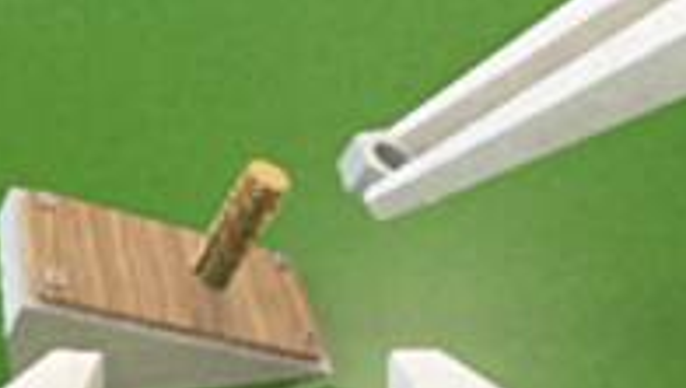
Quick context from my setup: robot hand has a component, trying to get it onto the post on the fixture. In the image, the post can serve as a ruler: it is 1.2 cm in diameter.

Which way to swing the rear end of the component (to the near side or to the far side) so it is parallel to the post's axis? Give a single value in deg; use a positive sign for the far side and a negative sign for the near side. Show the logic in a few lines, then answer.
If it were straight, the component would be seen about 66° from end-on
It's seen about 61° from end-on
Its rear end leans 66 - 61 = 5° to the near side, so its leading end points to the far side
Answer: +5
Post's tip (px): (269, 174)
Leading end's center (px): (373, 187)
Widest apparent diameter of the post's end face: 45 px
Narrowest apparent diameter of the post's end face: 20 px
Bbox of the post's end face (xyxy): [249, 160, 289, 189]
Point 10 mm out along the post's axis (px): (288, 144)
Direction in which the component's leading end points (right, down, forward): [-0.43, 0.72, 0.55]
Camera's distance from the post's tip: 28.0 cm
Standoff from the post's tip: 9.7 mm
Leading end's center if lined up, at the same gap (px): (287, 145)
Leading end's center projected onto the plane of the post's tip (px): (354, 216)
